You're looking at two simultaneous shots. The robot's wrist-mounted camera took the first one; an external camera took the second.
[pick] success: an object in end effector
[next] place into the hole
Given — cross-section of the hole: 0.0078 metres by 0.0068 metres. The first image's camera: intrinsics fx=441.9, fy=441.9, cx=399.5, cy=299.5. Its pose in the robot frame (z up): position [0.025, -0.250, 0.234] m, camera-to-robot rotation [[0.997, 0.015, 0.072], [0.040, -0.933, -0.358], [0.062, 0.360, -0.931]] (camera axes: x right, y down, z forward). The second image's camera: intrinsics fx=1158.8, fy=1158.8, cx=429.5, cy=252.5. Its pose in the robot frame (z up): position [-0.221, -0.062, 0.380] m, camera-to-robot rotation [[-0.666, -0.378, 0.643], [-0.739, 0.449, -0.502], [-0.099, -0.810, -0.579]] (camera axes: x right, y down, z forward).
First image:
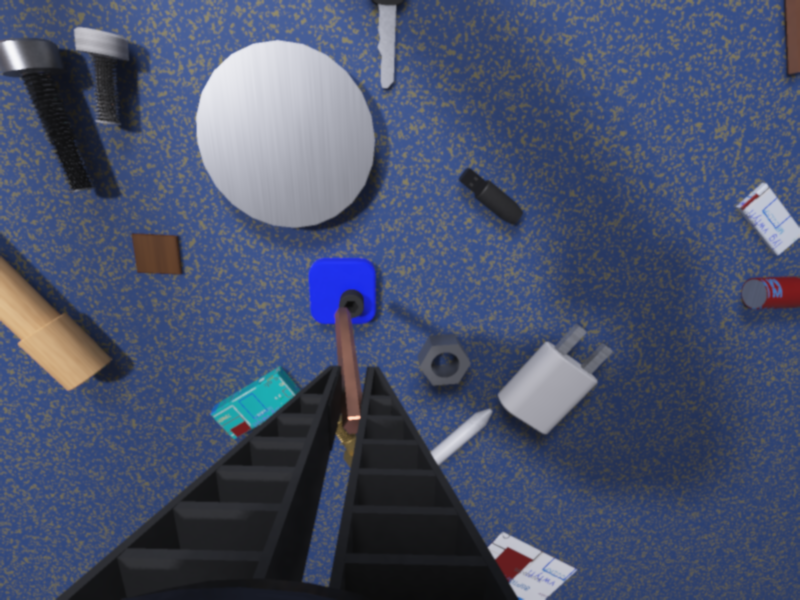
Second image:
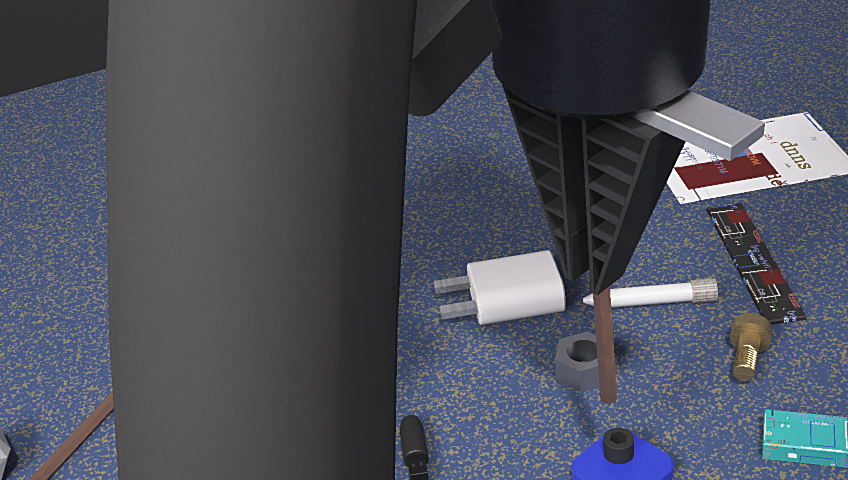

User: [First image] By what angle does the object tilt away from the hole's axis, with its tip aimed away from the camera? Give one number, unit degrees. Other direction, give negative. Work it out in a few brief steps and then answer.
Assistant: If it were straight, the object would be seen about 23° from end-on
It's seen about 26° from end-on
Its back end leans 26 - 23 = 3° further from the camera, so its tip points nearer to the camera
Answer: -3
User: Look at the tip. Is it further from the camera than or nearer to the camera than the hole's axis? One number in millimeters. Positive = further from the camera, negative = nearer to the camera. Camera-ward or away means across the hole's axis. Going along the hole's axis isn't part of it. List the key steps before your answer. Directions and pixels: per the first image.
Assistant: The first image: tip at [342, 313], hole at [351, 307]
The second image: tip at [608, 400], hole at [618, 437]
Let g be the gap along the axis, d the offset away from the first image's camera, and s the offset to the right in the first image
s ≈ -3.8 mm
In the first image it looks 3.3 mm out along the axis: 0.38 g + 0.93 d + 0.02 s = 3.3
In the second image it looks 15.3 mm out along the axis: 0.71 g + 0.47 d + 0.52 s = 15.3
Solving: g = 30.1 mm, d = -8.7 mm
Answer: -8.7
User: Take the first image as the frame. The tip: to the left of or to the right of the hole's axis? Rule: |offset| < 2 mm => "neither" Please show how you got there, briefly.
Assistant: Tip at [342, 313], hole at [351, 307]
Gap along the axis ≈ 30.2 mm
Pushed straight in, it lands at [345, 290]
Its miss has a component of 7.3 px to the left
Scale that way ≈ 1.94 px/mm
Offset = 7.3 / 1.94 = 3.8 mm
Answer: Left
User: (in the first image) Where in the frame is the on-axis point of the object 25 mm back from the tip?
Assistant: [345, 340]
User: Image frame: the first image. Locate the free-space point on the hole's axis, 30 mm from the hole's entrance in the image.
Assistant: [348, 331]
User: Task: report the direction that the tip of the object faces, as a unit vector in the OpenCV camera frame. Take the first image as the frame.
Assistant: [-0.16, -0.41, 0.90]
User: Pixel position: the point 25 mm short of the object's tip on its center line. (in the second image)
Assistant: [605, 349]
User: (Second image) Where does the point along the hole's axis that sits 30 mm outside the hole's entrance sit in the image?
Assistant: [618, 386]
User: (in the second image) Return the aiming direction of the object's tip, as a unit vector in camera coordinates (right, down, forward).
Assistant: [0.13, 0.87, 0.48]
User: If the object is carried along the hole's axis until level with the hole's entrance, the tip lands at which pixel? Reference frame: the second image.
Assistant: [609, 452]
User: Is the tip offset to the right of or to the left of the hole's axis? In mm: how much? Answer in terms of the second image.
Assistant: 3.9 mm left
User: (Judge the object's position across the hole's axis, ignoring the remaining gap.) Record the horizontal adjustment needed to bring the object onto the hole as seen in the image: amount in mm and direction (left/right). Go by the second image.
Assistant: 3.9 mm right
